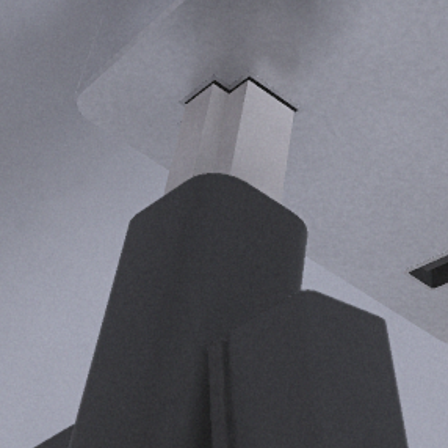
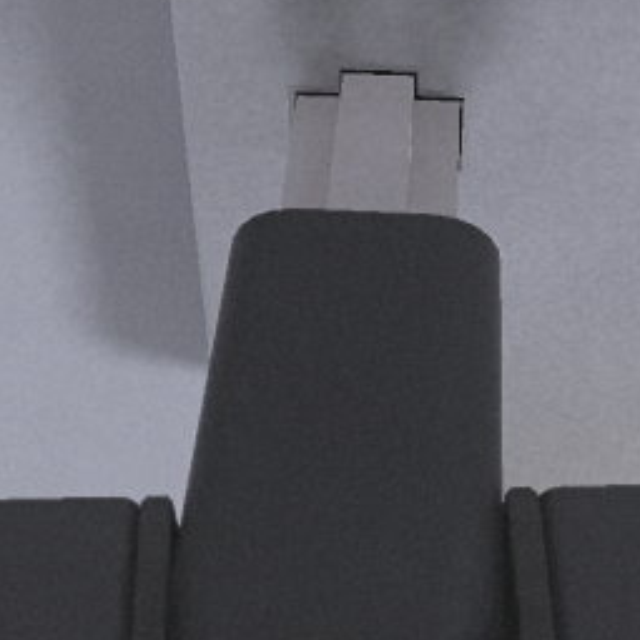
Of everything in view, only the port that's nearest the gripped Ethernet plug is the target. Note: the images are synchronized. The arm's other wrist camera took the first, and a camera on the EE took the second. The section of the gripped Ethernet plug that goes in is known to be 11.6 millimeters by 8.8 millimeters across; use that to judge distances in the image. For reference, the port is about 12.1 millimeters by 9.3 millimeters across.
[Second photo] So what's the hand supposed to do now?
It's lined up and straight, so push it straight in.
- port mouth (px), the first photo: [238, 117]
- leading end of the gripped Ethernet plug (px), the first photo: [237, 118]
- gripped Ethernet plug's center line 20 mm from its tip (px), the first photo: [208, 267]
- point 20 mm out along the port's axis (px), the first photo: [209, 266]
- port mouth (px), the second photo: [378, 131]
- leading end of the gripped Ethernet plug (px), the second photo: [378, 131]
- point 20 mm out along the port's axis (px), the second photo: [360, 341]
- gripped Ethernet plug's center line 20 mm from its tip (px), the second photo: [360, 341]
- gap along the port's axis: 0 mm
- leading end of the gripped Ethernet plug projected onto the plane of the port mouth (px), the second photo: [378, 129]
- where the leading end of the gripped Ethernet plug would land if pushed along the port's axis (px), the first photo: [237, 117]
